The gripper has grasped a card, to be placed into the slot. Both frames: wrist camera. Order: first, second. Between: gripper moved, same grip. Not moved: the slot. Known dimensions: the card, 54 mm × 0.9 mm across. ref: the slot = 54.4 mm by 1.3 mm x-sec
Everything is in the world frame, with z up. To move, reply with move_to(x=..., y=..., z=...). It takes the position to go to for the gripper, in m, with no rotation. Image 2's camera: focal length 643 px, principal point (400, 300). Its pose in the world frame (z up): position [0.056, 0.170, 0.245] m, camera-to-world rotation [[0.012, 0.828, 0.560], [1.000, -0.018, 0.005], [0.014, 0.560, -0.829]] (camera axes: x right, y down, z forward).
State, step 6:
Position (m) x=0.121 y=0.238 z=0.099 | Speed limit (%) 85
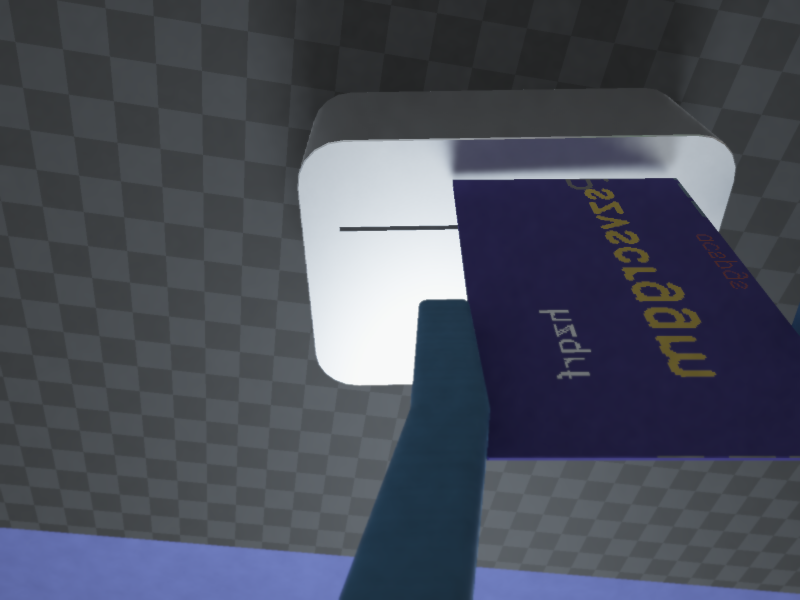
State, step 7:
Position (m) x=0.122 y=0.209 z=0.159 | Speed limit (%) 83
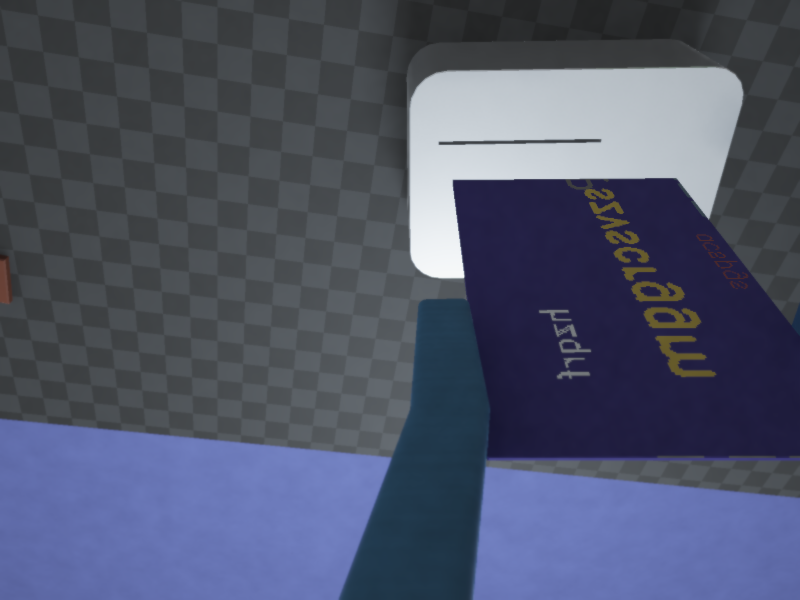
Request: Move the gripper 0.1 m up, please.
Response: move_to(x=0.122, y=0.209, z=0.259)
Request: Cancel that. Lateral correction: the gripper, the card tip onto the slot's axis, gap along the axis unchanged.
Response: move_to(x=0.135, y=0.210, z=0.159)
